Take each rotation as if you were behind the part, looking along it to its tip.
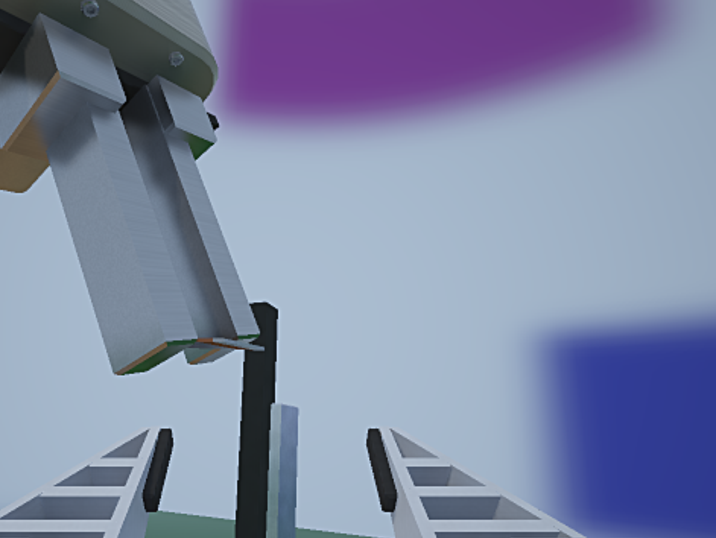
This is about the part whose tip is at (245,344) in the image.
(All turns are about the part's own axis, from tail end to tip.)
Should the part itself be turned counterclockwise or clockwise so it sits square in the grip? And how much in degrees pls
11 degrees clockwise
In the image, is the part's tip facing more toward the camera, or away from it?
toward
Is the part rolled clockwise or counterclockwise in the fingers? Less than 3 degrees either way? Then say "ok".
counterclockwise
